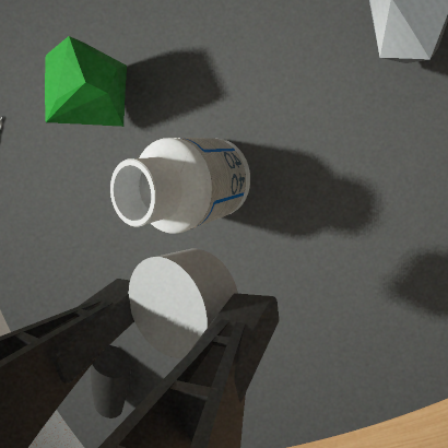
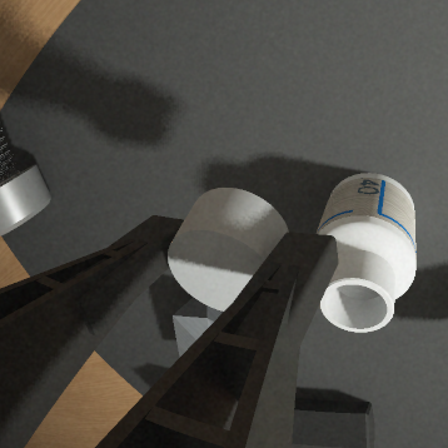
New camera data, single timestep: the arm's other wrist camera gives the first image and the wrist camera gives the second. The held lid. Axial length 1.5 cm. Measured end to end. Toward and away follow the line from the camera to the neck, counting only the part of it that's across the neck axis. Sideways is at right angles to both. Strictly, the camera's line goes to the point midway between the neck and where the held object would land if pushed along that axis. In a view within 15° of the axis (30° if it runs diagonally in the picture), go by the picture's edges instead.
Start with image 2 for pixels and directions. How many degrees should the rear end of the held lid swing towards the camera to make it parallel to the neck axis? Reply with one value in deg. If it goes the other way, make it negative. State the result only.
5.8
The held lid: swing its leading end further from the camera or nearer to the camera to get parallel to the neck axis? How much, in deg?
further, 5.8°
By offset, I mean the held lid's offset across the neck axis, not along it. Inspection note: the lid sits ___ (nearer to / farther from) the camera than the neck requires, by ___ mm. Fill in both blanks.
Nearer to, 12.9 mm
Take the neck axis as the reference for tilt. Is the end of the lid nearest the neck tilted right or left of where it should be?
left
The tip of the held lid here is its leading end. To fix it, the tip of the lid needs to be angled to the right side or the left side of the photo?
It needs to be angled to the right side.
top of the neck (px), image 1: (131, 193)
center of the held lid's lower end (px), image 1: (200, 294)
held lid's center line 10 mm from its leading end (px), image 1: (176, 304)
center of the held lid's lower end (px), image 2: (239, 230)
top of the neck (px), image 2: (356, 307)
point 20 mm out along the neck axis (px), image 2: (348, 367)
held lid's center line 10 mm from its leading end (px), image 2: (227, 260)
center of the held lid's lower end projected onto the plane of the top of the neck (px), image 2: (244, 222)
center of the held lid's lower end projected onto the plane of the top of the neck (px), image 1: (206, 289)
